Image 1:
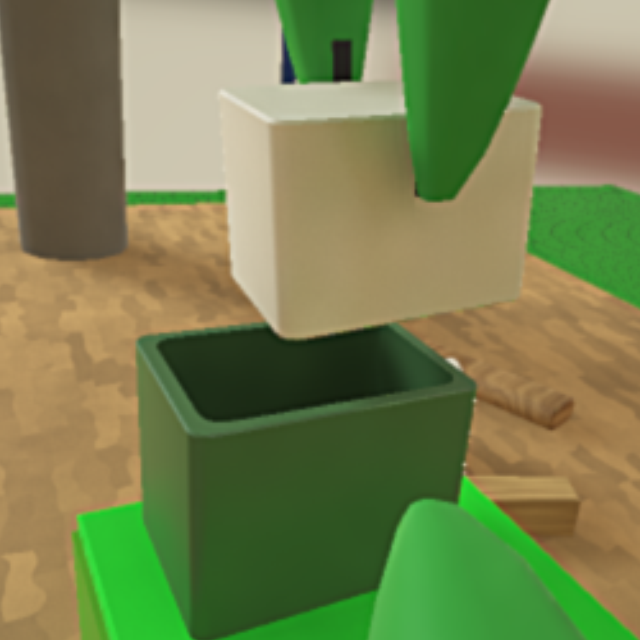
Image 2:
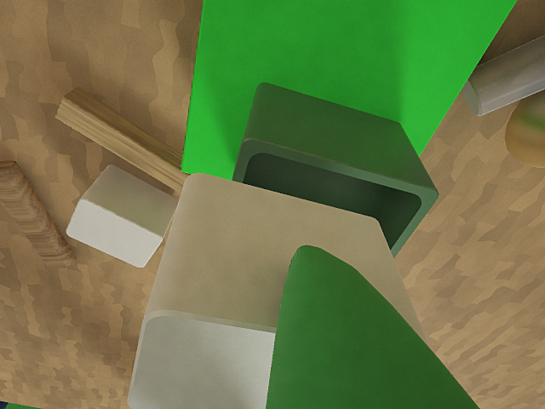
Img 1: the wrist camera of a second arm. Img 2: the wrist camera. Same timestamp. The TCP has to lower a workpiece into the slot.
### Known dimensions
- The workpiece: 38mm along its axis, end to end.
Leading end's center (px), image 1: [373, 286]
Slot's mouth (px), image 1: [304, 360]
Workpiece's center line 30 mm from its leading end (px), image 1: [376, 138]
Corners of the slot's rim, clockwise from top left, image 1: [151, 339], [374, 314], [462, 381], [205, 426]
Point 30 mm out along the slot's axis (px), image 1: [312, 216]
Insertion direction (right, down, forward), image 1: [-0.10, 0.91, 0.40]
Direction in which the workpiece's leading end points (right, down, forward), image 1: [-0.03, 0.89, 0.45]
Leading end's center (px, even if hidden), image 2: [269, 245]
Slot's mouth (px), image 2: [319, 222]
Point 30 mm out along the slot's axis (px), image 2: [324, 302]
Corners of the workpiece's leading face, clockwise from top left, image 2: [190, 170], [381, 220], [325, 299], [167, 268]
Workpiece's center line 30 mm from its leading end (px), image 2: [272, 349]
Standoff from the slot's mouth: 14.5 mm
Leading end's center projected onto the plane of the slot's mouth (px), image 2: [272, 212]
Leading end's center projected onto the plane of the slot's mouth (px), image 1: [367, 349]
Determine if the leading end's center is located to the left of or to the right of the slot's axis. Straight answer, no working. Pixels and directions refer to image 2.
Left
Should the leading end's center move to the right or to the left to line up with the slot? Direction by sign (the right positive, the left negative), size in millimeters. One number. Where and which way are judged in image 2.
14.6
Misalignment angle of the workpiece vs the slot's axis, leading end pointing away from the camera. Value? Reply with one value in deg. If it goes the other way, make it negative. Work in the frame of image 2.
-1
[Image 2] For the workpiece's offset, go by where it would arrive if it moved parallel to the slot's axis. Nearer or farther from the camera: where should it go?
farther
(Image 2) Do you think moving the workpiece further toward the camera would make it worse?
Yes
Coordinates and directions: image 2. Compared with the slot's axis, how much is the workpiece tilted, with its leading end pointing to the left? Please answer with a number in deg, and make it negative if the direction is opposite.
5
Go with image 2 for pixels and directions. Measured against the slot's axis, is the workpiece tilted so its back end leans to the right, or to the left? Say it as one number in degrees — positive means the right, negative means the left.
5
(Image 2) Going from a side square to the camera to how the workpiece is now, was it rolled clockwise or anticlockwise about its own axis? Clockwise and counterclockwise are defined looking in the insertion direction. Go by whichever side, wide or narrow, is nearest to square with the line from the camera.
Clockwise
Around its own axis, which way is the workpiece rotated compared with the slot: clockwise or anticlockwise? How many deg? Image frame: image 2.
Clockwise, 3°
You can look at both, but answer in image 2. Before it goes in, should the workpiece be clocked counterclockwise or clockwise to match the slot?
counterclockwise
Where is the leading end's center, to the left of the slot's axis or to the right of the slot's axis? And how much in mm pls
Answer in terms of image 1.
Right, 13.0 mm
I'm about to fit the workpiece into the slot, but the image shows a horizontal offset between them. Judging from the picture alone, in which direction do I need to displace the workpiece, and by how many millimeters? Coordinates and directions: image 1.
Left, 13.0 mm.
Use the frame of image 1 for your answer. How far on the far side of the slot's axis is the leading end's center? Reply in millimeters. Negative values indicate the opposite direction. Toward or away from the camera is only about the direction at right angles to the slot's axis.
7.6
